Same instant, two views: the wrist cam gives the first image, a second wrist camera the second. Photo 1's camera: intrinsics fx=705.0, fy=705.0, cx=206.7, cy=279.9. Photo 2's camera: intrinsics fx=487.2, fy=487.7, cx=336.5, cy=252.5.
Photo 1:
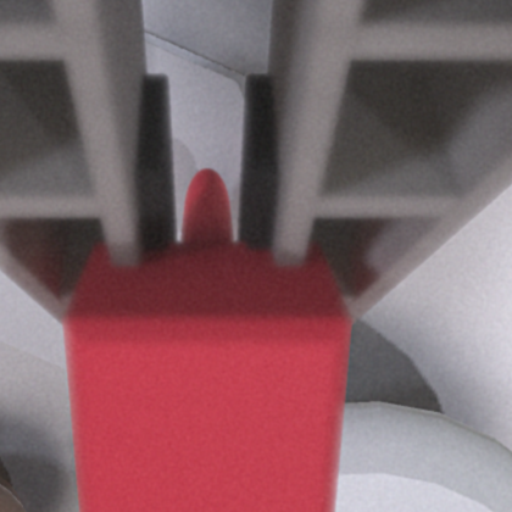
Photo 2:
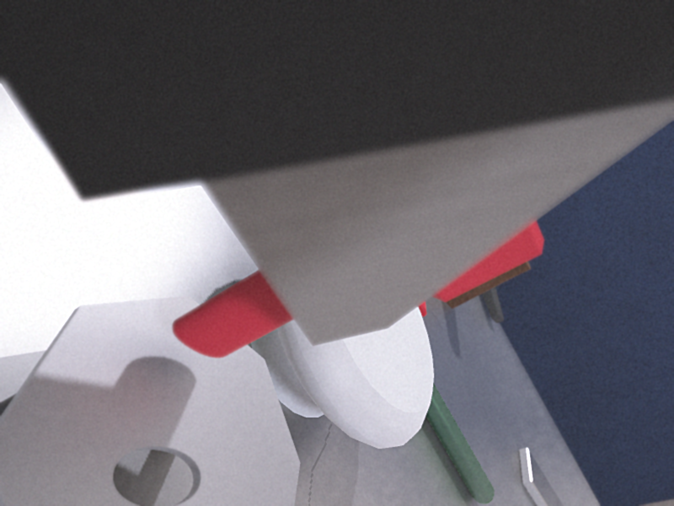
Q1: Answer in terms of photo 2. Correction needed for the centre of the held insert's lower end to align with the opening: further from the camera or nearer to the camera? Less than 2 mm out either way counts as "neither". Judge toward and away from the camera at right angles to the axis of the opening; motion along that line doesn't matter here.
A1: Nearer
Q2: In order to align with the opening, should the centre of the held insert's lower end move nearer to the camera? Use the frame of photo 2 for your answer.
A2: Yes
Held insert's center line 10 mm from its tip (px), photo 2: [253, 309]
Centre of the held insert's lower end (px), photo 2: [198, 340]
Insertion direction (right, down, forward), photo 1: [0.11, -0.30, 0.95]
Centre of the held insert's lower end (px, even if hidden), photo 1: [207, 213]
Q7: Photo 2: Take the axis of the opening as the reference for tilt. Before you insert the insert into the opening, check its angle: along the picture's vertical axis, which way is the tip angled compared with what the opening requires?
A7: Down
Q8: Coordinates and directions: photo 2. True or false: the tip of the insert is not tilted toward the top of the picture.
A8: True
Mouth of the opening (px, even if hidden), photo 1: [78, 185]
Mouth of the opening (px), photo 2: [160, 476]
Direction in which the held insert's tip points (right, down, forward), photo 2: [-0.83, 0.48, 0.29]
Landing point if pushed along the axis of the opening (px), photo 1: [211, 205]
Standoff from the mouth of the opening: 4.7 mm
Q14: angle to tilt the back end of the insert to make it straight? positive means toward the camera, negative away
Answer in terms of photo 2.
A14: +7.3°
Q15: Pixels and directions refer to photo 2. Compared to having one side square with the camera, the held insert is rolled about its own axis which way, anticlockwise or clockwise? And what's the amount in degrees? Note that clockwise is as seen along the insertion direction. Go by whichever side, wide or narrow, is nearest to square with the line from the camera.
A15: Clockwise, 35.8°
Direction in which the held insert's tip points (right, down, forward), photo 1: [0.00, -0.38, 0.92]
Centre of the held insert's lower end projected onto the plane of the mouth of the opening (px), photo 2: [177, 351]
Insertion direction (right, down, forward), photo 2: [-0.81, 0.42, 0.42]
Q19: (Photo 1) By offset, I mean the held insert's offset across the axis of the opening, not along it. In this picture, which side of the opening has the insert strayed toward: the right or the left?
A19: It has strayed toward the right.
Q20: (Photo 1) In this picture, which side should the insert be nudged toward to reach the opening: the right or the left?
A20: It should be nudged toward the left.
